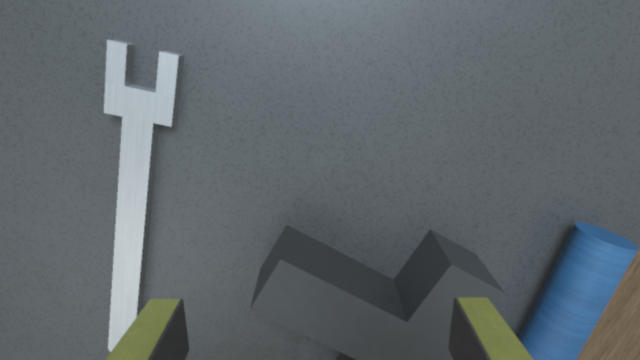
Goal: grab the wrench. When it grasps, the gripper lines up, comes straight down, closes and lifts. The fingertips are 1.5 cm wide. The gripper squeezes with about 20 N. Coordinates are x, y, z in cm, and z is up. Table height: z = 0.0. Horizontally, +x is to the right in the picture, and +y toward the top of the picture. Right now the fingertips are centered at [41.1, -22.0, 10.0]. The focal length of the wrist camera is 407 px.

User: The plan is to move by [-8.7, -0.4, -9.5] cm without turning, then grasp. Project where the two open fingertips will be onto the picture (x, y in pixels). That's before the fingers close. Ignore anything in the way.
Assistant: [66, 201] and [207, 200]

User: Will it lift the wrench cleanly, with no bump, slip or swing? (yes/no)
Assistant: yes

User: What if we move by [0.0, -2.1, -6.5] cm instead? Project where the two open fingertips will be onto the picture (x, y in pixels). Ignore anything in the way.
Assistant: [238, 265] and [398, 265]

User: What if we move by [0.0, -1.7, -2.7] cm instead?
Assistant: [216, 314] and [420, 313]

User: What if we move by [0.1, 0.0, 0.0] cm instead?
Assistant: [191, 324] and [456, 323]

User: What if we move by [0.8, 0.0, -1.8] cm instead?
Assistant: [231, 284] and [457, 283]

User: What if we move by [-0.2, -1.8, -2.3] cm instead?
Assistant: [209, 324] and [416, 323]

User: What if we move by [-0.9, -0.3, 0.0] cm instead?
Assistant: [152, 336] and [414, 334]

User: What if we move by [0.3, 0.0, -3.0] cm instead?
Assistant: [225, 263] and [432, 262]

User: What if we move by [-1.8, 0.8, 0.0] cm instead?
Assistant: [110, 299] and [381, 297]
